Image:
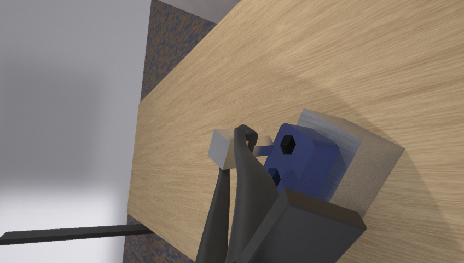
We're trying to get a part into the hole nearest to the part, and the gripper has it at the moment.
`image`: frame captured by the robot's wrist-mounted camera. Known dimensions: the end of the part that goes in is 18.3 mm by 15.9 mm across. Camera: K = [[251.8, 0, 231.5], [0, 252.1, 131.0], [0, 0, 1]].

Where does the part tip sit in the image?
(266, 145)

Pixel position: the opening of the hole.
(287, 144)

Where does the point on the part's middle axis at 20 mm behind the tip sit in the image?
(248, 146)

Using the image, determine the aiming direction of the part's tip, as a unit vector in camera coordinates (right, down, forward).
[0.78, -0.02, 0.62]

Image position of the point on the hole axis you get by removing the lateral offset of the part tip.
(271, 142)

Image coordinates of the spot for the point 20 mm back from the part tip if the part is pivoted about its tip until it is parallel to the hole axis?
(246, 142)

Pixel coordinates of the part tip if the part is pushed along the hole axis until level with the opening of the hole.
(282, 147)

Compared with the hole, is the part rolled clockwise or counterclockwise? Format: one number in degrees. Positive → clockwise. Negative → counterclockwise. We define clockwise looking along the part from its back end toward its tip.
-1

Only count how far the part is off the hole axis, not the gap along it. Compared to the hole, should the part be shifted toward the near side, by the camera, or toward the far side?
Toward the near side, 5.6 mm.

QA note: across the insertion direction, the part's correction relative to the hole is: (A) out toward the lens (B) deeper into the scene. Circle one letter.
A

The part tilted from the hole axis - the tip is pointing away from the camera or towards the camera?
Away

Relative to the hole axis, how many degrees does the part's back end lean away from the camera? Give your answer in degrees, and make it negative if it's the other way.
-7

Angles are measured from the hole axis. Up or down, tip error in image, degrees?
Up 8°

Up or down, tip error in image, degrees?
Up 8°
